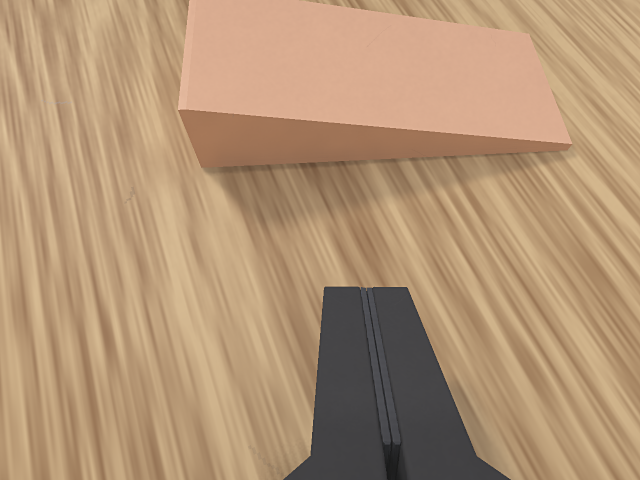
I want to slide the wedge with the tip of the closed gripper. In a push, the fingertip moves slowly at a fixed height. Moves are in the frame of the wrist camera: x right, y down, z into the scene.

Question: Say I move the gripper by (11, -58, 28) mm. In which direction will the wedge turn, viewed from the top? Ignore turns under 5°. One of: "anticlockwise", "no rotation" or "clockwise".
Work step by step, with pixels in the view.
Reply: The push goes from (363, 327) to (391, 107).
In the view, it goes mostly up.
The center of mass is at (333, 81). Projected to the push's height, it's at (334, 75).
The push's line passes right of the center of mass.
Pushing up, right of the center of mass, turns it counterclockwise.
Answer: anticlockwise
